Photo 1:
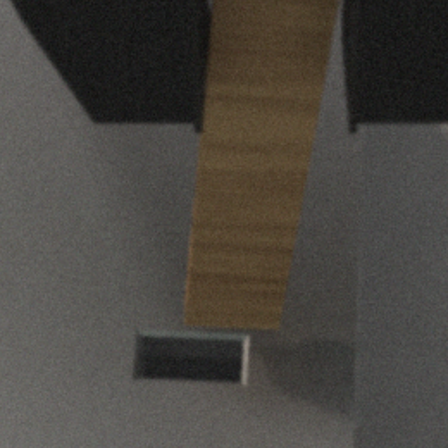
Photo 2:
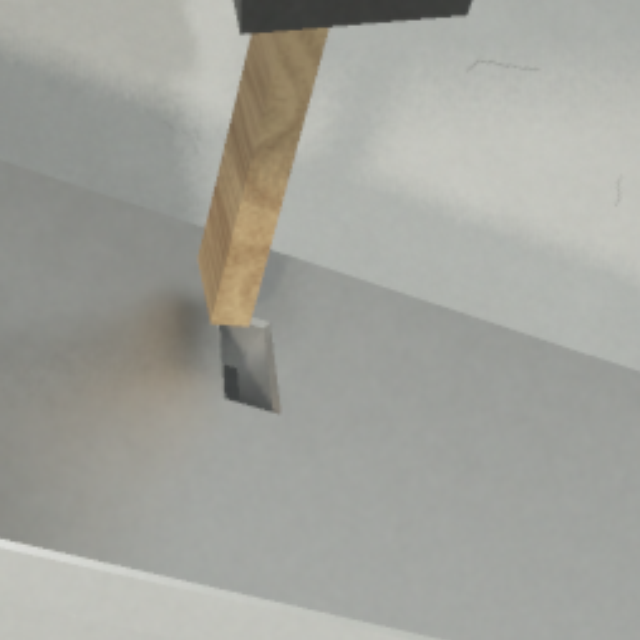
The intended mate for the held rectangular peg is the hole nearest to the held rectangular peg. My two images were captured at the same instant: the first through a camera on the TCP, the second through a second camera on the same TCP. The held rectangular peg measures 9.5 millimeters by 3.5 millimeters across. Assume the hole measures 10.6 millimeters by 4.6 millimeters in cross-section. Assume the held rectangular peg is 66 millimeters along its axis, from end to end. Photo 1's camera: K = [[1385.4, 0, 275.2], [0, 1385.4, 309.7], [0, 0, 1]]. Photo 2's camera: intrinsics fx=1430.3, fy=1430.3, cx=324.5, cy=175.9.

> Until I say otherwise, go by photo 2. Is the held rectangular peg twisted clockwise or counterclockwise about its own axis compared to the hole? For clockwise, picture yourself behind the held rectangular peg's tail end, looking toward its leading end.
counterclockwise
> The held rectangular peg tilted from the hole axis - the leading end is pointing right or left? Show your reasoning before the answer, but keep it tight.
Leading end at (221, 295)
20 mm back along its center line: (270, 102)
If it were straight, that would be at (327, 128)
The difference has a component of 61.7 px left
At about 12.12 px/mm, that's 61.7 / 12.12 = 5.1 mm
Its tail end leans asin(5.1 / 20) = 15° that way, so its leading end points right
Final answer: right
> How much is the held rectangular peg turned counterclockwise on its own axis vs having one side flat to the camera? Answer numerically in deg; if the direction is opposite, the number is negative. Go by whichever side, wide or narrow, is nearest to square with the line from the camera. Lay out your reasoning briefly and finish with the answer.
Across its leading end, its midline runs from (202, 293) to (240, 296)
Square to the camera, that would run from (202, 290) to (240, 299)
So it's rolled about 16° counterclockwise
Final answer: 16
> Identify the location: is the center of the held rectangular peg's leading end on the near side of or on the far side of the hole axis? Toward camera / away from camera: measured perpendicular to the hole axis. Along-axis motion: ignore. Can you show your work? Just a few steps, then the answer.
Photo 2: leading end at (221, 295), hole at (247, 358)
Photo 1: leading end at (231, 315), hole at (191, 357)
Let g be the gap along the axis, d the offset away from photo 2's camera, and s the offset to the right in photo 2
s ≈ -5.0 mm
In photo 2 it looks 3.4 mm out along the axis: 0.79 g + 0.61 d + 0.02 s = 3.4
In photo 1 it looks 3.5 mm out along the axis: 0.36 g - 0.57 d - 0.74 s = 3.5
Solving: g = 2.8 mm, d = 2.1 mm
Final answer: far side
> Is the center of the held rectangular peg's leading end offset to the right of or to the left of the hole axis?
left
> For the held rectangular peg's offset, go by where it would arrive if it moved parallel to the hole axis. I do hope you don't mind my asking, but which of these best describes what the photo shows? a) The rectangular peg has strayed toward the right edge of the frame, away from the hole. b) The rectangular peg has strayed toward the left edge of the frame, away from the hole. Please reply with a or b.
b
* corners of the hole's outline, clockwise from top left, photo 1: (141, 334), (244, 338), (241, 380), (137, 376)
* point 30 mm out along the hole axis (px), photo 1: (170, 229)
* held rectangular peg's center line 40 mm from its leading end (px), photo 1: (272, 17)
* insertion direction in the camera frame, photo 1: [0.00, 0.38, 0.92]
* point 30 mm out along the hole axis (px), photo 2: (416, 105)
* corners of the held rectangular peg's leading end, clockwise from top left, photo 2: (196, 262), (233, 265), (248, 329), (209, 326)
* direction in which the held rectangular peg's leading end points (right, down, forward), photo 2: [-0.24, 0.84, 0.49]
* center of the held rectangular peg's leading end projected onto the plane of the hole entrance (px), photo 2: (208, 316)
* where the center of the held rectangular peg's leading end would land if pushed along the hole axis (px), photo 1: (232, 325)
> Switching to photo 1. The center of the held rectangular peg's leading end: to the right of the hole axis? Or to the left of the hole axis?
right
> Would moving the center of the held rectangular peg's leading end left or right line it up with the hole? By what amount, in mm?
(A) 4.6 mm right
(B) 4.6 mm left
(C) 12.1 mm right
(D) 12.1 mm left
B
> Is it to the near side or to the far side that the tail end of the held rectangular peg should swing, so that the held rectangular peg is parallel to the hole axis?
near side
